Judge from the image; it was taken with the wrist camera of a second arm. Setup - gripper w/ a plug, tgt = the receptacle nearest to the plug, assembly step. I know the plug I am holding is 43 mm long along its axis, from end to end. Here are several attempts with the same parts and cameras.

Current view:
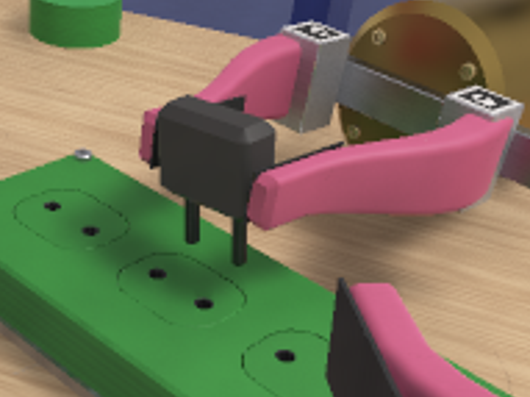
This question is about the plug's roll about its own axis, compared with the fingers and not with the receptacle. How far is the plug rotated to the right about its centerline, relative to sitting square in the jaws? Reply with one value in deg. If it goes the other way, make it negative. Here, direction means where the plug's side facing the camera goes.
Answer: +0.2
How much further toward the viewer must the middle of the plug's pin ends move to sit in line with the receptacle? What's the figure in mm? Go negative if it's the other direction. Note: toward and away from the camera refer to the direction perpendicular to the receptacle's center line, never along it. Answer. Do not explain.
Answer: +11
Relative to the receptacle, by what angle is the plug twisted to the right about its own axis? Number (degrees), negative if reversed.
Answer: -1.5
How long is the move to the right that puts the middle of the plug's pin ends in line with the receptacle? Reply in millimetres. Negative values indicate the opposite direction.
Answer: -9
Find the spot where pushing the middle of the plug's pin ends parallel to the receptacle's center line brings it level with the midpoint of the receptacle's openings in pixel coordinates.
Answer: [212, 271]
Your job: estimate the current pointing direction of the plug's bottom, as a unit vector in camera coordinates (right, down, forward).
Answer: [0.06, 0.81, 0.58]

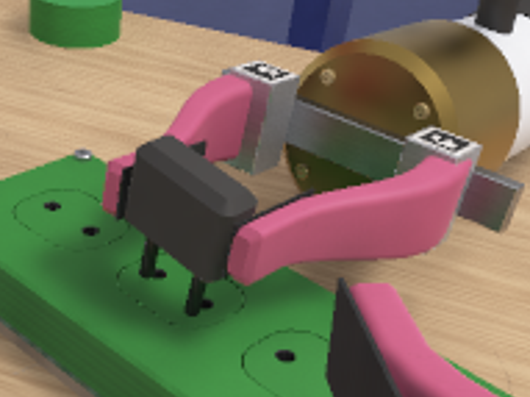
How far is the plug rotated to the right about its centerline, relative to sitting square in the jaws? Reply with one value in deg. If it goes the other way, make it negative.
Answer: -6.1
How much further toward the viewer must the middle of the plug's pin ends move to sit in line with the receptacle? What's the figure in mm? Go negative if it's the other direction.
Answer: -6
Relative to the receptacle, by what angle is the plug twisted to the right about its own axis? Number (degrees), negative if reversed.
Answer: -0.5
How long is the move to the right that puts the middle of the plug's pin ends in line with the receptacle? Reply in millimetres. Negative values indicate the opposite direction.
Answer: +3
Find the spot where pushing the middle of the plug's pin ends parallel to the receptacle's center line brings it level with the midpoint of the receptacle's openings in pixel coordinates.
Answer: [167, 299]
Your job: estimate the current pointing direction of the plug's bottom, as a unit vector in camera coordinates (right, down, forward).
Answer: [-0.13, 0.70, 0.70]
